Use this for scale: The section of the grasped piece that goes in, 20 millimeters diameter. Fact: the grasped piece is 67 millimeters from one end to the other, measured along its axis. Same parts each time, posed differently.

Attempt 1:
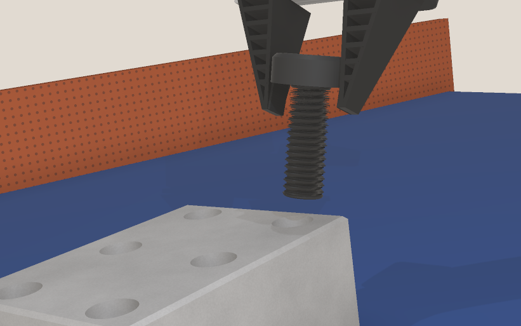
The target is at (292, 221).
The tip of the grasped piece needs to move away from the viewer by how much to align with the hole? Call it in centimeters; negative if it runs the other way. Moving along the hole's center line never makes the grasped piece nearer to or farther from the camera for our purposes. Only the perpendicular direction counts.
0.08
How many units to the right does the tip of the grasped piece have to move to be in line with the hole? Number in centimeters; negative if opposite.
-0.64
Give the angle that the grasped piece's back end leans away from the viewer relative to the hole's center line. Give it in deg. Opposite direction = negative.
3.3
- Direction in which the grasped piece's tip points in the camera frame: [-0.07, 0.99, 0.12]

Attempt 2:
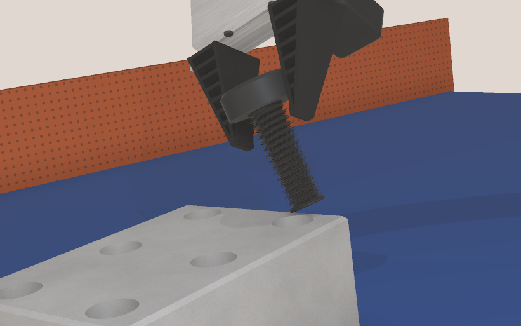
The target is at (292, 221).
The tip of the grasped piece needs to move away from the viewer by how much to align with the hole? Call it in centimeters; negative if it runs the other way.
-1.28
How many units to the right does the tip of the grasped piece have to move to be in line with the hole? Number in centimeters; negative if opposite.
-0.85
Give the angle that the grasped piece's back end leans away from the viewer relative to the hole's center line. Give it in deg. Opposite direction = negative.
12.6
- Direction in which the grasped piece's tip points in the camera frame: [0.41, 0.91, -0.05]

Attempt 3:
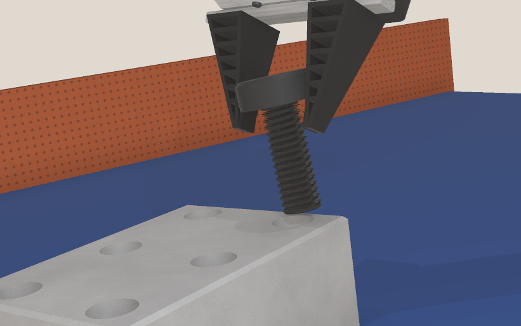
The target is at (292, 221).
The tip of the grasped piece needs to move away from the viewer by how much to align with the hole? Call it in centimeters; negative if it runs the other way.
-0.79
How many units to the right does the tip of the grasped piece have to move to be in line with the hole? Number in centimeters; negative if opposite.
-0.57
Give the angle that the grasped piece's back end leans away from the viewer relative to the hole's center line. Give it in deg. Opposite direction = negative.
4.0
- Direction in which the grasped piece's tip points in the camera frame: [0.22, 0.97, 0.10]

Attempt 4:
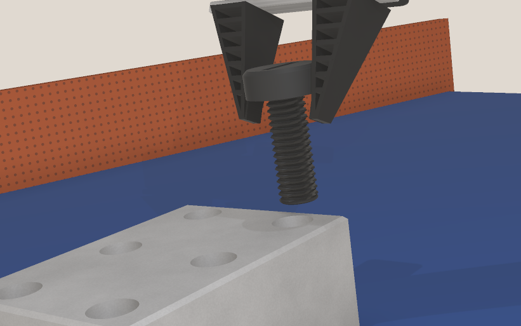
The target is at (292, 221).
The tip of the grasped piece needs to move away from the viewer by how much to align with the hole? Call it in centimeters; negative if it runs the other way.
-1.42
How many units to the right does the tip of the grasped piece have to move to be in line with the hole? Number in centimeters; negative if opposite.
-0.46
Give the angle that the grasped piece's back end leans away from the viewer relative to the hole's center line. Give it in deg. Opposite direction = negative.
-0.3
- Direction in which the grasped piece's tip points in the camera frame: [0.14, 0.97, 0.18]

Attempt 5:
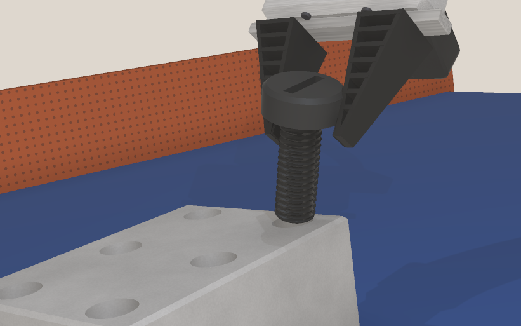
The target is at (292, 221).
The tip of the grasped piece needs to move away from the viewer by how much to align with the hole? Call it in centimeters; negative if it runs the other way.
-0.19
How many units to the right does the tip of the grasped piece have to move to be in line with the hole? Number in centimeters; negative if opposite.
-0.15
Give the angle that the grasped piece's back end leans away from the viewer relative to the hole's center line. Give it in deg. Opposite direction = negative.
-15.8
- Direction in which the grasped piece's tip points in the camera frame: [-0.05, 0.90, 0.43]

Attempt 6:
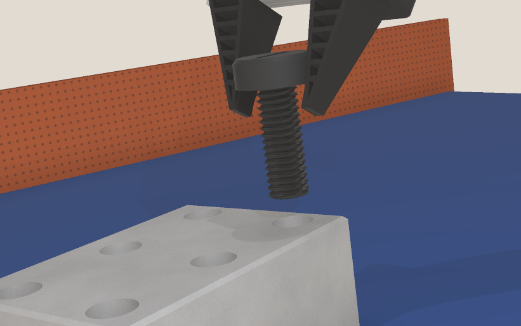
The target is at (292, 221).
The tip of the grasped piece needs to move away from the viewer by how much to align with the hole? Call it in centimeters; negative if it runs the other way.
0.00
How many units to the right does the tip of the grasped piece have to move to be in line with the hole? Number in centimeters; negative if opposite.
0.00
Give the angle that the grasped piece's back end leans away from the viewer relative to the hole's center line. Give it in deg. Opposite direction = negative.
0.0
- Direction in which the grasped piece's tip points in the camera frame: [0.12, 0.98, 0.18]

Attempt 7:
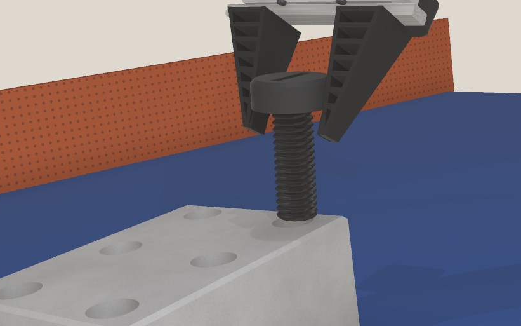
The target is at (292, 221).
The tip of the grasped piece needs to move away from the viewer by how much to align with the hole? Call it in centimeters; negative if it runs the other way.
0.07
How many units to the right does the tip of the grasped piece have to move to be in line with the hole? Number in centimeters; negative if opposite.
-0.26
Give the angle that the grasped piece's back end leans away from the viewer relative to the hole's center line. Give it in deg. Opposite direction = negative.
-2.9
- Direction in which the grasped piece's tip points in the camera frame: [0.05, 0.97, 0.23]

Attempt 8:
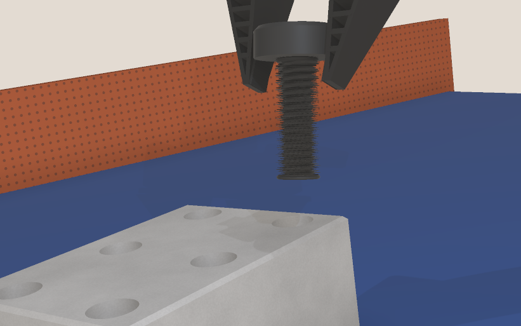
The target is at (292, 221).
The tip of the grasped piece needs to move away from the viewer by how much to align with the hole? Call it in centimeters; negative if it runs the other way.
2.93
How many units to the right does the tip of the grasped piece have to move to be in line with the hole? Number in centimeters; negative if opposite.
-0.50
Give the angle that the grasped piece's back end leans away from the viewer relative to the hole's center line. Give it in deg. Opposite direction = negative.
9.4
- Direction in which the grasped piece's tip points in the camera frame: [0.01, 1.00, 0.02]
